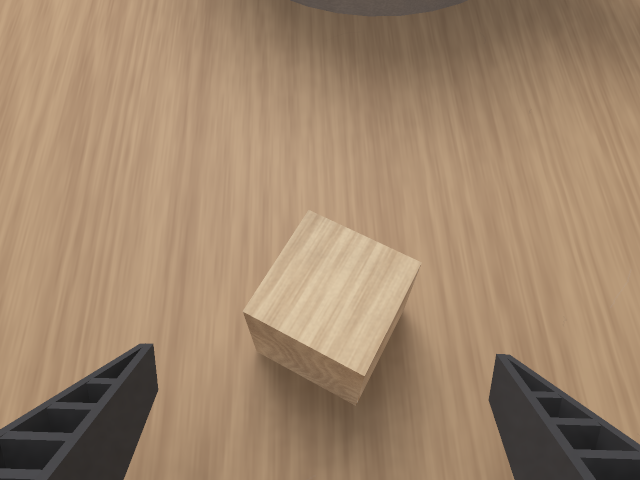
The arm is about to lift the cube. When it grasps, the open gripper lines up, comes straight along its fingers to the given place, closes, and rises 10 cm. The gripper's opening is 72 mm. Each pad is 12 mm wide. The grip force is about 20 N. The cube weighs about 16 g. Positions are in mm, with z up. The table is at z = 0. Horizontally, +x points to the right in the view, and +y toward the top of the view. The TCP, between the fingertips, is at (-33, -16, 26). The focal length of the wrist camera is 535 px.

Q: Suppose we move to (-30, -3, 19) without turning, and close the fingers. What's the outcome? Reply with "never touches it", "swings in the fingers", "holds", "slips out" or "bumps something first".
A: holds

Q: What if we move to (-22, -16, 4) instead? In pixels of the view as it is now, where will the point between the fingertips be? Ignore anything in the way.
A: (366, 395)
